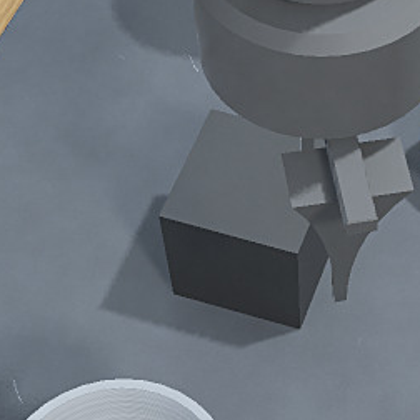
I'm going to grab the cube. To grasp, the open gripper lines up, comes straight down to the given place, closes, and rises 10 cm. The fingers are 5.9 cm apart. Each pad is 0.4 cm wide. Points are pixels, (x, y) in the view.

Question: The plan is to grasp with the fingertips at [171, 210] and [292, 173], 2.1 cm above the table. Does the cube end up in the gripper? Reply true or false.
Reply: false
